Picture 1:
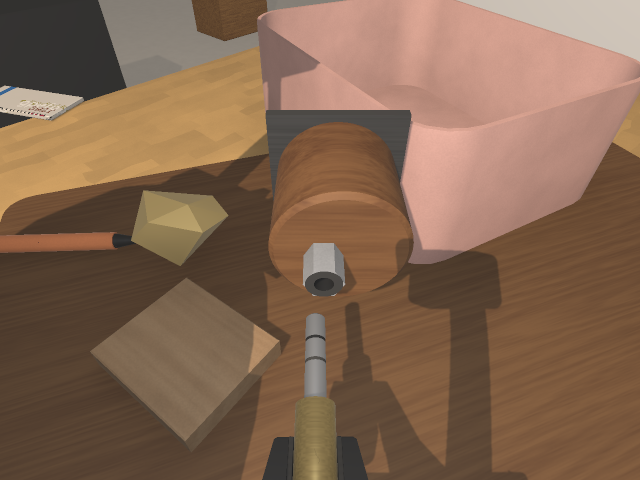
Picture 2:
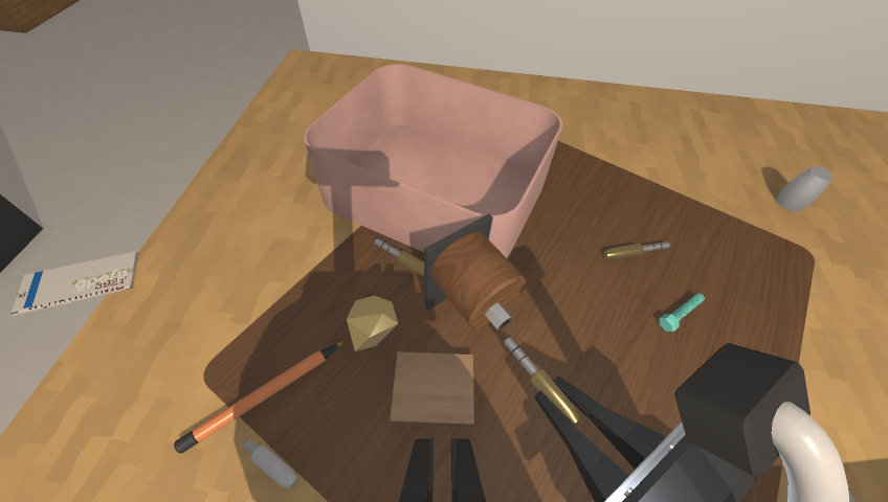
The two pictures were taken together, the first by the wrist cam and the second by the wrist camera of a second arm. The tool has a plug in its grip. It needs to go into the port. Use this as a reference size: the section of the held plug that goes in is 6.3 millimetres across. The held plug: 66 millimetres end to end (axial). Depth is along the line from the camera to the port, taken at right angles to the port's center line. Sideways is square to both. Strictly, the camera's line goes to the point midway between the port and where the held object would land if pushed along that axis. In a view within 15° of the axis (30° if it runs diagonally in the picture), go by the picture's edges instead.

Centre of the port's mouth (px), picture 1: (324, 284)
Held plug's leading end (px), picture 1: (315, 317)
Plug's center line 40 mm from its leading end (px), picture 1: (315, 443)
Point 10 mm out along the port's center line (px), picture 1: (324, 308)
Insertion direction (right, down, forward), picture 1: [-0.01, -0.68, 0.73]
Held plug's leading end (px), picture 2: (506, 339)
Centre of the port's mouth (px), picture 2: (505, 323)
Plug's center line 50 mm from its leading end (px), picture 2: (558, 400)
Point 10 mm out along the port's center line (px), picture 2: (514, 335)
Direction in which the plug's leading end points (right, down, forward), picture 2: [-0.58, -0.67, 0.47]
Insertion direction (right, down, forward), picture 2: [-0.58, -0.67, 0.47]
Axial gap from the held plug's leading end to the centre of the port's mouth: 7.1 mm
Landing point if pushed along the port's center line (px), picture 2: (500, 331)
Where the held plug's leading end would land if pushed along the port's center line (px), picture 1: (315, 300)
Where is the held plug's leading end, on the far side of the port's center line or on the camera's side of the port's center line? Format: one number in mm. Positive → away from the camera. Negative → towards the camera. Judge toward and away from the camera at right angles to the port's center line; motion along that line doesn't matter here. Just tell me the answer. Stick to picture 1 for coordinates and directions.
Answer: 8.3
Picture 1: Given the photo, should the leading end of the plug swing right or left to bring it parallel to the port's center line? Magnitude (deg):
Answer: 0.0°
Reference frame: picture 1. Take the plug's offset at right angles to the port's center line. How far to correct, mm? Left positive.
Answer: -2.9 mm
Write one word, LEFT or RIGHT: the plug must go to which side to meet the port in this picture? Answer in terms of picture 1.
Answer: RIGHT
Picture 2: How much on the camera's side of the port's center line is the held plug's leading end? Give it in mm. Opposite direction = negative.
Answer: -6.6
